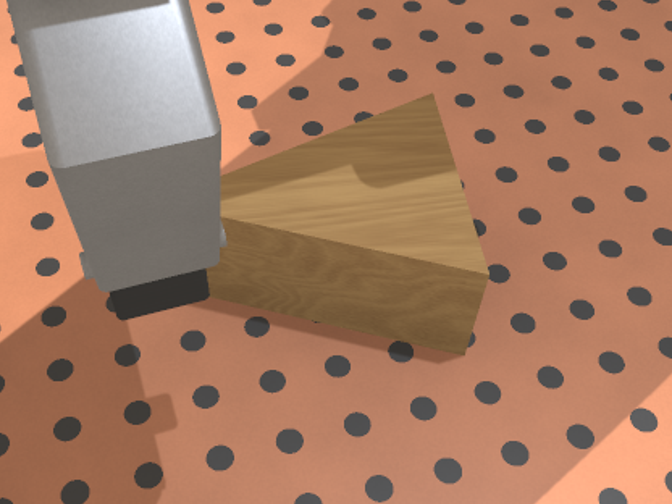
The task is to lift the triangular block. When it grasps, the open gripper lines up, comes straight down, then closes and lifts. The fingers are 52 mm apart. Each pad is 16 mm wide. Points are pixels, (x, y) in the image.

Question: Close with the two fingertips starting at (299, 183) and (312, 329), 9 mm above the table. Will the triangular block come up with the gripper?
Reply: Yes
